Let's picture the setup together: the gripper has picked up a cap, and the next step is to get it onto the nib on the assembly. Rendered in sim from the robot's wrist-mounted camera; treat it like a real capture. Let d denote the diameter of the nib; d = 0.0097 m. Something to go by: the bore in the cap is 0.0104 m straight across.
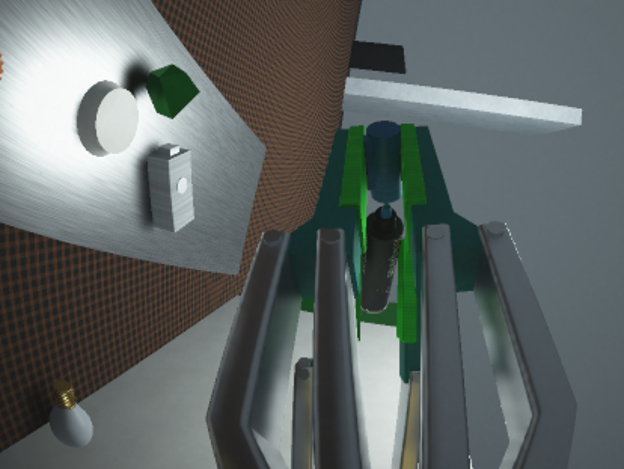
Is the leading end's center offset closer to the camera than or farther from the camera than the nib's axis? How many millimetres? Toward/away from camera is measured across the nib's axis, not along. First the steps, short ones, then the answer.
Leading end at [386, 193], nib at [386, 206]
Gap along the axis ≈ 1.3 mm
Pushed straight on, it lands at [386, 196]
Its miss has a component of 10.1 px farther from the camera
Scale that way ≈ 1.9 px/mm
Offset = 10.1 / 1.9 = 5.3 mm
=> Farther, 5.3 mm

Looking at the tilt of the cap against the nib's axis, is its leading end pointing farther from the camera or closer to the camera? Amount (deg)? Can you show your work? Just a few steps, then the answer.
If it were straight, the cap would be seen about 42° from end-on
It's seen about 51° from end-on
Its rear end leans 51 - 42 = 9° farther from the camera, so its leading end points closer to the camera
=> Closer, 9°

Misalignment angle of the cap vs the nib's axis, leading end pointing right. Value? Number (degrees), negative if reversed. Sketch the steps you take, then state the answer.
Leading end at [386, 193]
20 mm back along its center line: [384, 151]
If it were straight, that would be at [391, 157]
The difference has a component of 8.3 px left
At about 2.74 px/mm, that's 8.3 / 2.74 = 3.0 mm
Its rear end leans asin(3.0 / 20) = 9° that way, so its leading end points right
=> 9
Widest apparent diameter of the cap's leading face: 30 px
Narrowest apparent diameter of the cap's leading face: 19 px
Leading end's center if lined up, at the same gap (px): [387, 204]
